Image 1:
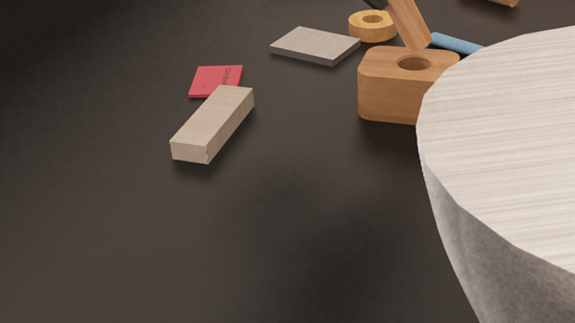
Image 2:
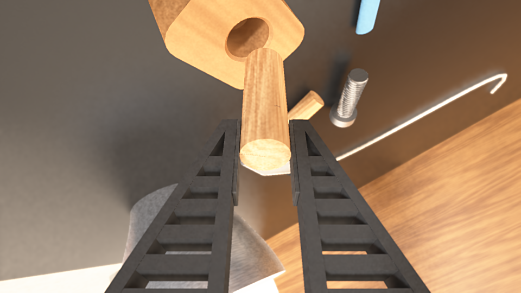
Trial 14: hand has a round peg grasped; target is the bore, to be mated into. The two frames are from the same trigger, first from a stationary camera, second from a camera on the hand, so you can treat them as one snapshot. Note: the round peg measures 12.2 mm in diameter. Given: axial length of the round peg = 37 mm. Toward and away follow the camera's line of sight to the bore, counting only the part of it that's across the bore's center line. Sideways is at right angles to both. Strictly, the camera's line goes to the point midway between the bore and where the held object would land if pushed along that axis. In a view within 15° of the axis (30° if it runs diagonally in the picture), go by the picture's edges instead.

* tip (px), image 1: [419, 43]
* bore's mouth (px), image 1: [414, 62]
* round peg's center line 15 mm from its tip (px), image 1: [405, 16]
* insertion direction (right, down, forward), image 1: [0.06, 0.84, 0.54]
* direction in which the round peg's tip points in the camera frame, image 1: [0.49, 0.70, 0.51]
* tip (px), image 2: [264, 65]
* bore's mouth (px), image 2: [249, 40]
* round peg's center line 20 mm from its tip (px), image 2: [264, 107]
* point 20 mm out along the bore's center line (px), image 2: [275, 83]
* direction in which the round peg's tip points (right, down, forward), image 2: [0.00, -0.77, 0.63]
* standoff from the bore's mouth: 10 mm
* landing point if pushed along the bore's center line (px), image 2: [252, 44]
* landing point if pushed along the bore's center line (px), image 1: [419, 63]

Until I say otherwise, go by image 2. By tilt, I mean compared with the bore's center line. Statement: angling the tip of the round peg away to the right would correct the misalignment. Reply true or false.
false

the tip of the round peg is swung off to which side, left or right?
right

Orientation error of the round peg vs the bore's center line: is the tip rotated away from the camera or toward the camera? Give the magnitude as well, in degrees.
away, 20°

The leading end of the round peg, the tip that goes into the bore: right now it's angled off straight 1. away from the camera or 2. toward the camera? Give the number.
1

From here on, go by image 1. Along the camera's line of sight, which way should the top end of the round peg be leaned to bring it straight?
Away from the camera
